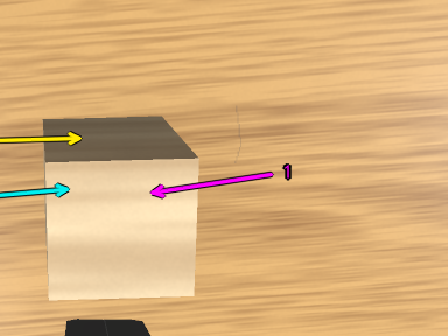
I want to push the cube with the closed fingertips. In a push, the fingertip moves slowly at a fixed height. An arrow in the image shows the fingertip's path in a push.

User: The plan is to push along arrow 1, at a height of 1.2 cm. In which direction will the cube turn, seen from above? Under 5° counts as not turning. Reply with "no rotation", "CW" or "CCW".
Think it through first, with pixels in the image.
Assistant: The push goes from (271, 174) to (153, 192).
In the image, it goes mostly left.
The center of mass is at (110, 198).
The push's line passes through the center of mass.
Pushing left, through the center of mass, slides it with almost no turn.
Answer: no rotation
